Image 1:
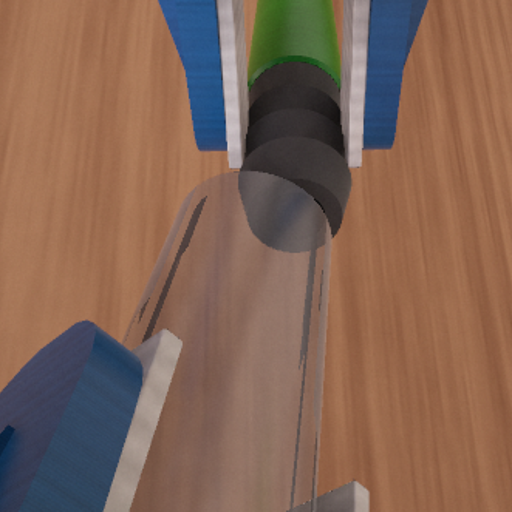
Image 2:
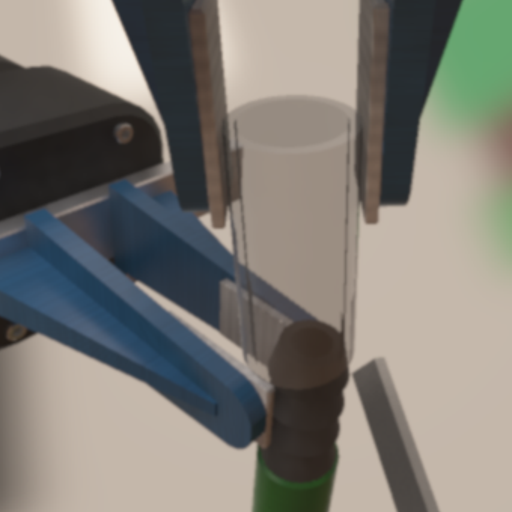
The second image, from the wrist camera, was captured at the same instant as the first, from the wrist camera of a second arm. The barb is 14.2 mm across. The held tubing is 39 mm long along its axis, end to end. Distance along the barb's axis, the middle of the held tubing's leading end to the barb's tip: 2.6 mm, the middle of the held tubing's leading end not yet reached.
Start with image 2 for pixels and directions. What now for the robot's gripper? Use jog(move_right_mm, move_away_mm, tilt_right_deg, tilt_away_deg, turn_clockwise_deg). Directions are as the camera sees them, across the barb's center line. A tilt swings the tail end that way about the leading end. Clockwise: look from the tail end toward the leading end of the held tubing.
jog(2.2, 4.2, 6, 2, 0)
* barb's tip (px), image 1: (294,217)
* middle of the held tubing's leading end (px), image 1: (253,236)
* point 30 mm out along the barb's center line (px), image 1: (294,467)
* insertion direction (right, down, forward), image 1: [0.01, -0.54, 0.84]
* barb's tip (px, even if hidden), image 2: (312,341)
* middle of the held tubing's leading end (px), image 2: (298,346)
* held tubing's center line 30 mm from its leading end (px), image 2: (293,182)
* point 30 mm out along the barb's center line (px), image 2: (333,184)
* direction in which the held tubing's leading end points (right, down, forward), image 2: [0.03, 0.86, 0.52]
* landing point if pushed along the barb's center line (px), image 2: (296,358)
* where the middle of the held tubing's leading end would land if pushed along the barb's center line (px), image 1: (254,221)
